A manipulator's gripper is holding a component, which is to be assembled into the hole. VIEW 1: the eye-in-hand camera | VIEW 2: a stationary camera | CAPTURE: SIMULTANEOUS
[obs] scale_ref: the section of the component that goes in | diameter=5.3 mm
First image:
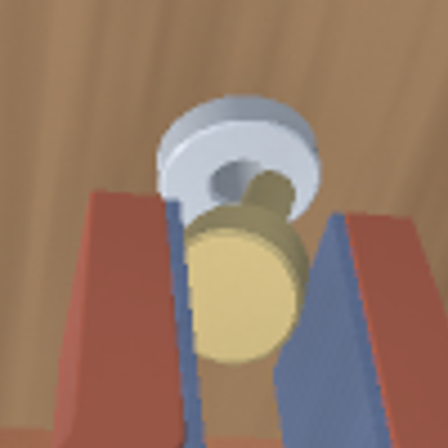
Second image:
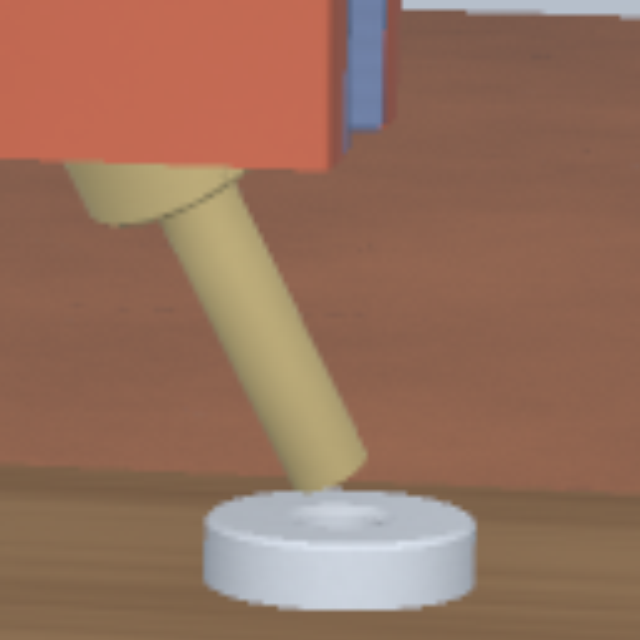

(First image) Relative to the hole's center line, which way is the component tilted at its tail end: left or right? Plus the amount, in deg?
left, 9.8°
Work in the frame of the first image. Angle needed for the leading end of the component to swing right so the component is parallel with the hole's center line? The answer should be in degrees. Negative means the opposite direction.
-9.8
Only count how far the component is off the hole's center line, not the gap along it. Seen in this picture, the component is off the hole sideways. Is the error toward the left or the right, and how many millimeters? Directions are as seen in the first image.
Toward the right, 3.0 mm
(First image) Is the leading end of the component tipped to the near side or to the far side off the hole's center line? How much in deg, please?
far side, 27.9°
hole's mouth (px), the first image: [240, 184]
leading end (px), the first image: [270, 194]
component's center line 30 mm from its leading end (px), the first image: [229, 298]
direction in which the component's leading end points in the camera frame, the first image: [0.18, -0.37, 0.91]
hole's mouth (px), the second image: [340, 515]
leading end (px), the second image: [329, 468]
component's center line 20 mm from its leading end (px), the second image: [199, 205]
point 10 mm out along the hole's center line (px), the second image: [344, 360]
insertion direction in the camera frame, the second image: [-0.02, 0.95, 0.30]
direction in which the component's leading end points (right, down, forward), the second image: [0.41, 0.77, 0.49]
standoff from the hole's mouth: 2.5 mm
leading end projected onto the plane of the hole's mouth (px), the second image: [328, 506]
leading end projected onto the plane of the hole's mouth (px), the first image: [268, 178]
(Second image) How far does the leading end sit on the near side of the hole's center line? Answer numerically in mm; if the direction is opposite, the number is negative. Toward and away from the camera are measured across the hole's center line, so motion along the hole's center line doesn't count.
-2.9
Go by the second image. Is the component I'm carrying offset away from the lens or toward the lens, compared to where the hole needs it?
It's offset away from the lens.
